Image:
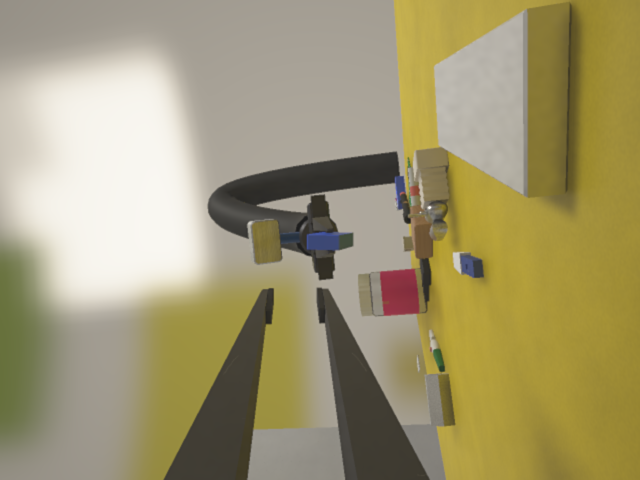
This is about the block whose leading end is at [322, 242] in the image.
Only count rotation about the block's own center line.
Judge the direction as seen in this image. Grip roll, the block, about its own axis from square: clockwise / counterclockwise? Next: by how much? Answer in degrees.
6 degrees clockwise

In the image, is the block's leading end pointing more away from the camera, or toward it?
Toward
